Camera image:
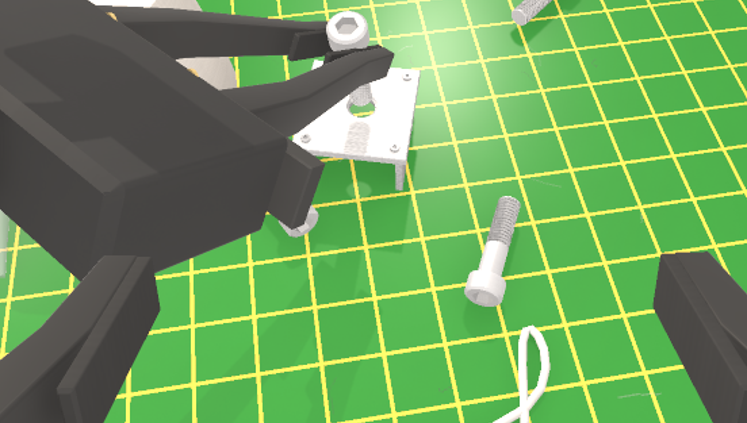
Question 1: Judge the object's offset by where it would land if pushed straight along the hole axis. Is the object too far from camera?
No
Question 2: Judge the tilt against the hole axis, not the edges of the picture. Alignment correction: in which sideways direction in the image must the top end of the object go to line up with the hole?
Right
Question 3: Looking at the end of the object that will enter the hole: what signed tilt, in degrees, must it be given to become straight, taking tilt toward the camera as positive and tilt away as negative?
8°
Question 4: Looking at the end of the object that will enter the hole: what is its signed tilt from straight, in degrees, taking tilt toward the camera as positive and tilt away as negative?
-8°
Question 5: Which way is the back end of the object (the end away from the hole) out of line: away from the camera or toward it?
Toward it
